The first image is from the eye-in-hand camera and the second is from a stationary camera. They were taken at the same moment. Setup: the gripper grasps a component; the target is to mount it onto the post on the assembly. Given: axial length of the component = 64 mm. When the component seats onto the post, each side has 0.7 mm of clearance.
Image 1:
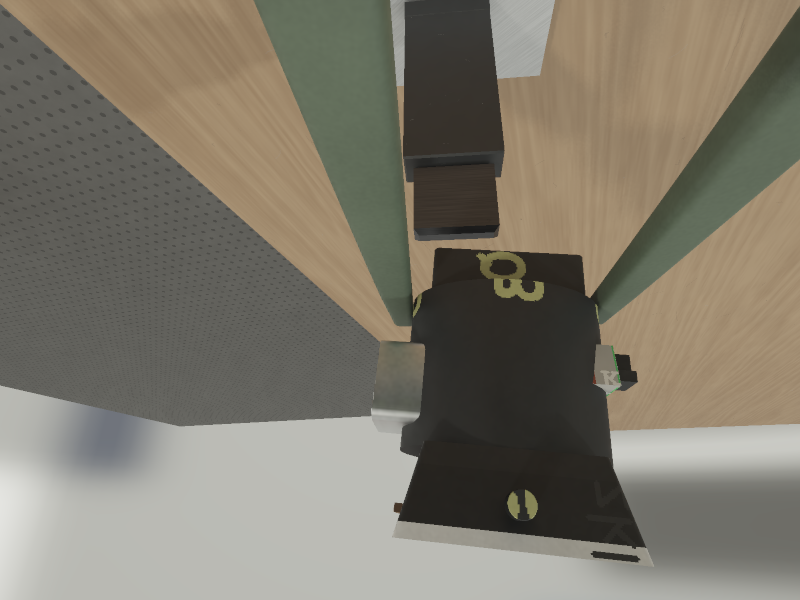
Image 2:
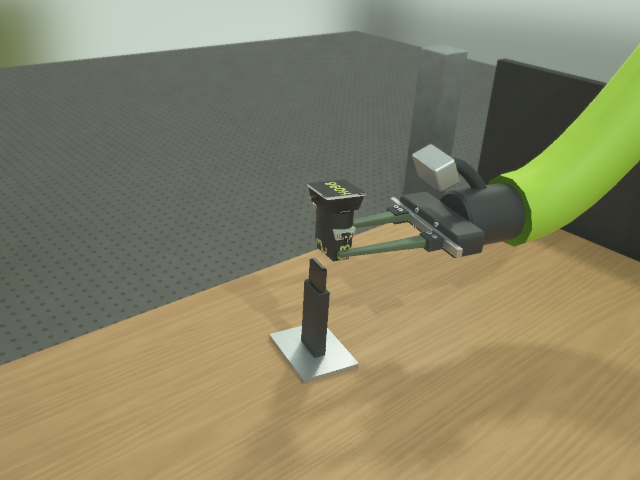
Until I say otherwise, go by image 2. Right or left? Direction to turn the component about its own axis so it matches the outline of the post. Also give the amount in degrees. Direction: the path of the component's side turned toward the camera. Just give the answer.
right, 2°
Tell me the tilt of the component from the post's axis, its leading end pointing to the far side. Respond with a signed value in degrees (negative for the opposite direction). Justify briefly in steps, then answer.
If it were straight, the component would be seen about 61° from end-on
It's seen about 66° from end-on
Its rear end leans 66 - 61 = 5° to the far side, so its leading end points to the near side
=> -5
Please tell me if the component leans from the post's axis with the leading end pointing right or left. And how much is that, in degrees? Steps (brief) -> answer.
Leading end at [332, 252]
50 mm back along its center line: [335, 202]
If it were straight, that would be at [336, 204]
The difference has a component of 1.0 px left
At about 1.11 px/mm, that's 1.0 / 1.11 = 0.9 mm
Its rear end leans asin(0.9 / 50) = 1° that way, so its leading end points right
=> right, 1°
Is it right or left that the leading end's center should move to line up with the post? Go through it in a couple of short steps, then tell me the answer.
Leading end at [332, 252], post at [318, 263]
Gap along the axis ≈ 15.3 mm
Pushed straight on, it lands at [331, 267]
Its miss has a component of 13.3 px right
Scale that way ≈ 1.06 px/mm
Offset = 13.3 / 1.06 = 12.5 mm
=> left
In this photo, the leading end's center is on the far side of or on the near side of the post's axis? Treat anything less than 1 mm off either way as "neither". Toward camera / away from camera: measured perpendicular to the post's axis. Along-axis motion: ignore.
near side
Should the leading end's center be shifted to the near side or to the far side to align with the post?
far side
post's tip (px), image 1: [456, 236]
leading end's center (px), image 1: [503, 268]
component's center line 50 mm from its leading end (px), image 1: [503, 474]
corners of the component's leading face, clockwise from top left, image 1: [434, 246], [583, 254], [564, 287], [434, 279]
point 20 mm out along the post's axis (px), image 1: [459, 299]
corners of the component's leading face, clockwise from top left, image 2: [316, 247], [332, 244], [349, 259], [333, 261]
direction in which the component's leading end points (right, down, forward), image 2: [-0.04, 0.92, 0.39]
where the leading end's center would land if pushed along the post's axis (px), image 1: [498, 218]
